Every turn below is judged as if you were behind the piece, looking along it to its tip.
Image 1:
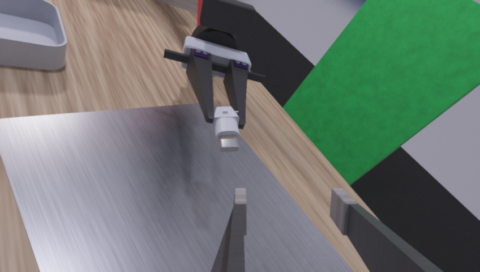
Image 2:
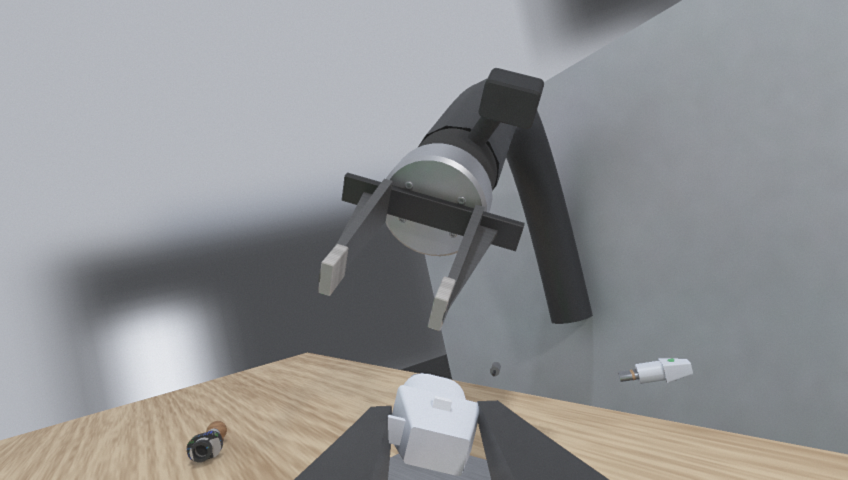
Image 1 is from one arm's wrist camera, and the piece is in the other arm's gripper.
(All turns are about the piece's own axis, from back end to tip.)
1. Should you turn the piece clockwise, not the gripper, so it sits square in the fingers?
no

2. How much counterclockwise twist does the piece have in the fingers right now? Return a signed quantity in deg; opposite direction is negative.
-16

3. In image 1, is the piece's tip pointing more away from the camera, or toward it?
toward
